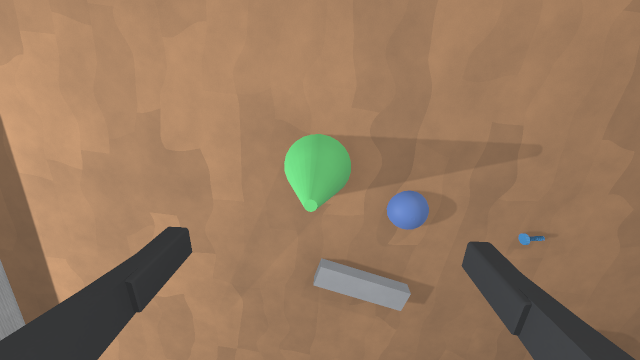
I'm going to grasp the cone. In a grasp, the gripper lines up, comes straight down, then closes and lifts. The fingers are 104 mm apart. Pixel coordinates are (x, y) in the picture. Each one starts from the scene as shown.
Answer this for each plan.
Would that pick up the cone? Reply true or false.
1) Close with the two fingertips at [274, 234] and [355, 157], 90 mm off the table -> true
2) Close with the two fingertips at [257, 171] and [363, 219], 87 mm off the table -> true
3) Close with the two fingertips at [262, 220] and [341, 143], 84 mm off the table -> false
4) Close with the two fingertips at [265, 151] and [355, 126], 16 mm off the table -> false
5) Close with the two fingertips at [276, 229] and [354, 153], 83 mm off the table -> true
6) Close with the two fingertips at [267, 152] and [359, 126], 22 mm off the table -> false
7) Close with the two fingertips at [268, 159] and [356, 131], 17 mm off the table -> false
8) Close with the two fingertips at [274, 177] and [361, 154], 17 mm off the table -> true
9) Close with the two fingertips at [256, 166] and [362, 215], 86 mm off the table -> true
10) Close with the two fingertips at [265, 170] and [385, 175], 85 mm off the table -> false
